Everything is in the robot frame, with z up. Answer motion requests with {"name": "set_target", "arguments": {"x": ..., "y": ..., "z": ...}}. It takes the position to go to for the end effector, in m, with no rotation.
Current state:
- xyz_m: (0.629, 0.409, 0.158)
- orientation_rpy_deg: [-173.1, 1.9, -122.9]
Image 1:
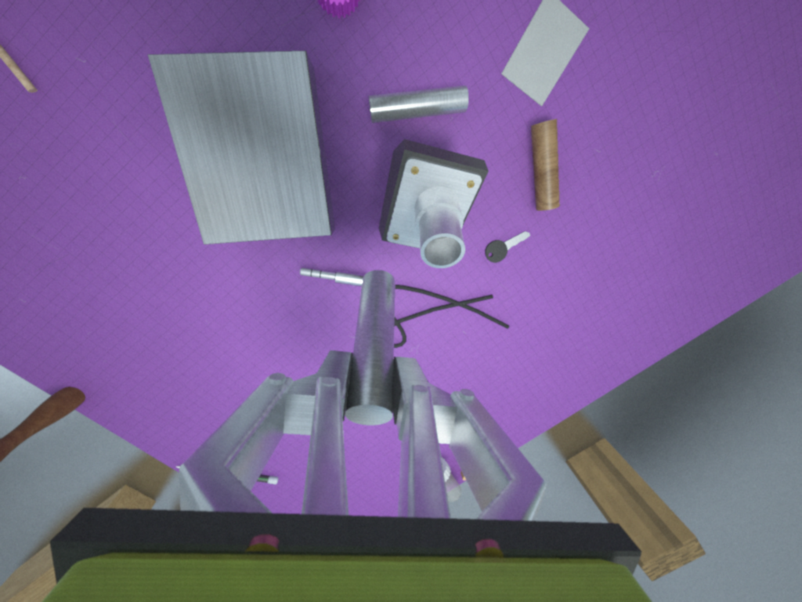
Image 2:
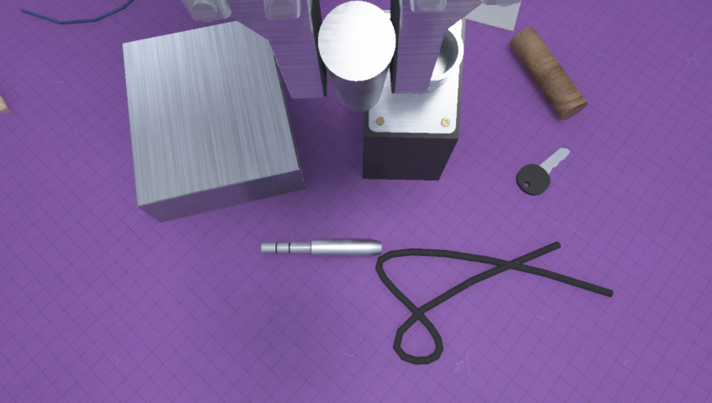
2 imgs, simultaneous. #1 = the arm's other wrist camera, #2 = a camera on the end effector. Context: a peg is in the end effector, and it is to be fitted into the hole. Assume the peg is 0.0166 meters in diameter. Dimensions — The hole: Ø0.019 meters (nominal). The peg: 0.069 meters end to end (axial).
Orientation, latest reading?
[-173.1, 1.9, -122.9]
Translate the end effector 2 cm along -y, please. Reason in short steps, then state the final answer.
Now at (0.629, 0.409, 0.158)
Move by (0.000, -0.020, 0.000)
x: 0.629 + 0.000 = 0.629
y: 0.409 - 0.020 = 0.389
z: 0.158 + 0.000 = 0.158
Final answer: {"name": "set_target", "arguments": {"x": 0.629, "y": 0.389, "z": 0.158}}
